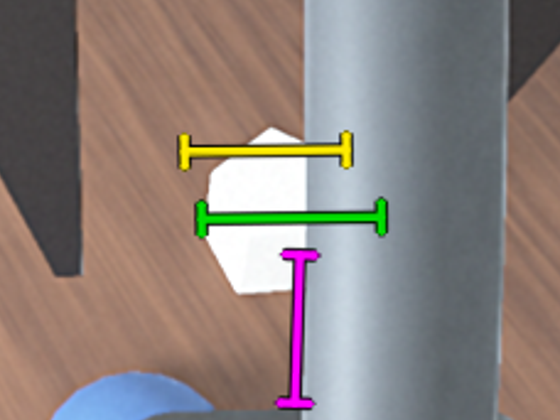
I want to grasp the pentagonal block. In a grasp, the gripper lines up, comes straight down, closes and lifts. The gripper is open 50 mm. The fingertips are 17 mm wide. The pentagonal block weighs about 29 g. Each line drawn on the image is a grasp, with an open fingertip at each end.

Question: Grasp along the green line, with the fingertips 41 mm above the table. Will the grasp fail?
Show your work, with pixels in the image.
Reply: Open fingertips: (201, 219) and (381, 217)
Way in: clear.
Between the pads: nothing. They close 7 mm short of it.
Answer: Yes
